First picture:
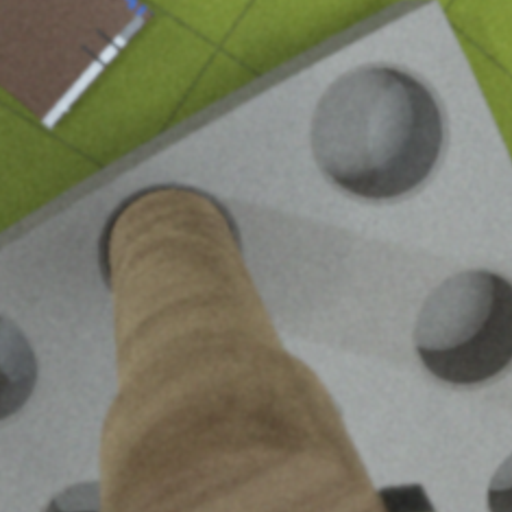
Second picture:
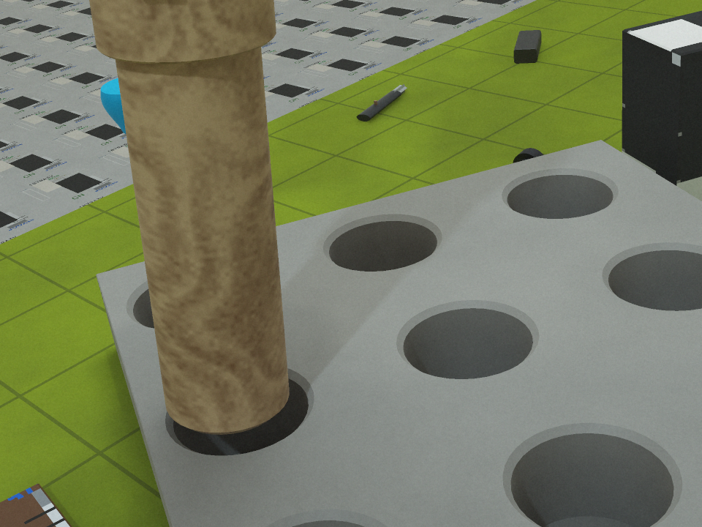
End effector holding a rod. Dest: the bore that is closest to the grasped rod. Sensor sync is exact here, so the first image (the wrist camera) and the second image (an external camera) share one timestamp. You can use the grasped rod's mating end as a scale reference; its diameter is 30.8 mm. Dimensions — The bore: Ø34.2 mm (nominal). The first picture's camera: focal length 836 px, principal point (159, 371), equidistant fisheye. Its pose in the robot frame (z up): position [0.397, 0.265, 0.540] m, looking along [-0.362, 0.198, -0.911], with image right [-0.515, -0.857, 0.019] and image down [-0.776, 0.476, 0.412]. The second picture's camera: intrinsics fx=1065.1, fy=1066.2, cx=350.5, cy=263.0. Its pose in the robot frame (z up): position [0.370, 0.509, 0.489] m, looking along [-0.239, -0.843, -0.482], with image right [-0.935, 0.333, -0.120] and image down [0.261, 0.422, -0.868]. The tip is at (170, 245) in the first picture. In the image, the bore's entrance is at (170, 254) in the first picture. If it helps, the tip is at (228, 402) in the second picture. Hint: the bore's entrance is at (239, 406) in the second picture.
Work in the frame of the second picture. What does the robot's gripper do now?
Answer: Tilt the rod's back end 5° left, pivoting on its tip. Shift the rod 2.5 mm right. Then slide it straight in.
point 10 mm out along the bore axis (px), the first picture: (171, 265)
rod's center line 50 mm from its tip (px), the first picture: (191, 329)
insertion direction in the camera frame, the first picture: [-0.02, -0.41, 0.91]
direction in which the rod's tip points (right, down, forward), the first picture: [-0.07, -0.47, 0.88]
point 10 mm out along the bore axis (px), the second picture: (232, 374)
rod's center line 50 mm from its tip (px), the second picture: (207, 220)
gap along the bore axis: 1.3 mm
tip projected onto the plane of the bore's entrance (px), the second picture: (229, 406)
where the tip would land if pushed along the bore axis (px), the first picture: (170, 244)

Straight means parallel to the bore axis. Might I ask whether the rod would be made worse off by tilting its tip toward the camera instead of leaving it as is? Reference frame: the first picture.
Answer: Yes

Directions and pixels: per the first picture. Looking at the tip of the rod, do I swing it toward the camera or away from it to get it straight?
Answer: Away
